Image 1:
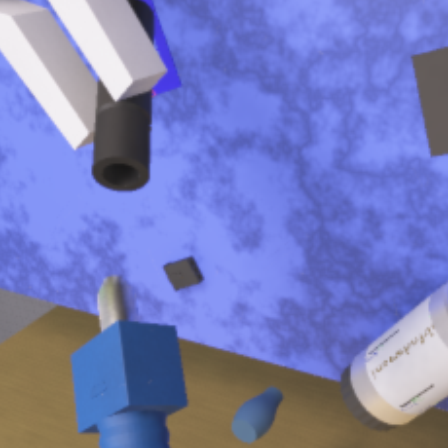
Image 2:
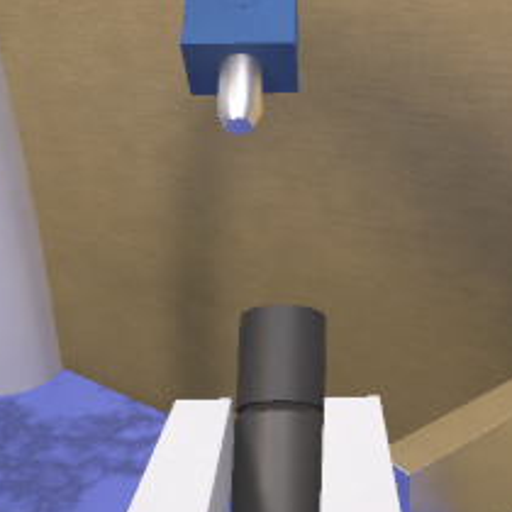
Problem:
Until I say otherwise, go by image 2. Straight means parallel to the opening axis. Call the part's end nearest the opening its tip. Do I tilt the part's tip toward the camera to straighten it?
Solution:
No.

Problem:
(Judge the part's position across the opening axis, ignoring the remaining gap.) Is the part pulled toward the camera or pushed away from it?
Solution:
pulled

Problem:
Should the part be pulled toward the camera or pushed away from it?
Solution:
pushed

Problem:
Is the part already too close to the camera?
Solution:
Yes

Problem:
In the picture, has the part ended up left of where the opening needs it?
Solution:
Yes
